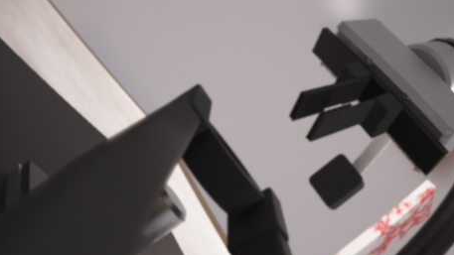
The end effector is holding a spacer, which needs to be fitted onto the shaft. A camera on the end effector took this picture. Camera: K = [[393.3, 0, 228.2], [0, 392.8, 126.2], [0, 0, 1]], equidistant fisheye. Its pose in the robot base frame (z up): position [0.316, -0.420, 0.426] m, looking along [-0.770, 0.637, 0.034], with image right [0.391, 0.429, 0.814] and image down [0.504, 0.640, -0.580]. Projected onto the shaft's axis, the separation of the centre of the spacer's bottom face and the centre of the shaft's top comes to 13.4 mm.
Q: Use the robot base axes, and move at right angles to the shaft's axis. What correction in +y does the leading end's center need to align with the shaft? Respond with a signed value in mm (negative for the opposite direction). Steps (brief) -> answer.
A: Move down in the image ≈ 0.9 mm, along [0.69, 0.73, 0.00]
Move away from the camera ≈ 3.1 mm, along [-0.73, 0.69, 0.00]
y: 0.9 × 0.73 + 3.1 × 0.69 = 2.8 mm
Answer: 2.8

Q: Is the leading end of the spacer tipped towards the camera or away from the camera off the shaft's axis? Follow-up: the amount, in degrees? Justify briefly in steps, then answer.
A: If it were straight, the spacer would be seen about 85° from end-on
It's seen about 82° from end-on
Its rear end leans 85 - 82 = 3° towards the camera, so its leading end points away from the camera
Answer: Away, 3°

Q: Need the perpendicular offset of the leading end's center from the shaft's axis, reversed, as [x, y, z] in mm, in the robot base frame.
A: [-1.6, 2.8, 0.0]

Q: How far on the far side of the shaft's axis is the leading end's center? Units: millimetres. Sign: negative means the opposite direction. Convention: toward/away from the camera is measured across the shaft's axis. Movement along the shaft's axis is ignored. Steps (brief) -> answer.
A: Leading end at (203, 175), shaft at (175, 198)
Gap along the axis ≈ 13.4 mm
Pushed straight on, it lands at (172, 196)
Its miss has a component of 1.6 px towards the camera
Scale that way ≈ 0.51 px/mm
Offset = 1.6 / 0.51 = 3.1 mm
Answer: -3.1

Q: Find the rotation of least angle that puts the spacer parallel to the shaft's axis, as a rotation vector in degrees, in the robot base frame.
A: [-3, -1, 0]
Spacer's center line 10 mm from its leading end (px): (226, 158)
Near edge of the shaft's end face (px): (172, 200)
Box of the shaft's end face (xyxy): [163, 182, 186, 214]
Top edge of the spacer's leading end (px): (172, 133)
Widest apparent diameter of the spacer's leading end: 105 px
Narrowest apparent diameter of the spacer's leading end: 16 px
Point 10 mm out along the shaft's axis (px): (197, 182)
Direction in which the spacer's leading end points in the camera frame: [-0.80, 0.60, 0.02]
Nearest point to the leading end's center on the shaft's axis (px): (205, 176)
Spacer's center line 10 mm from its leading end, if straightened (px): (226, 158)
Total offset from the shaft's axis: 3.3 mm
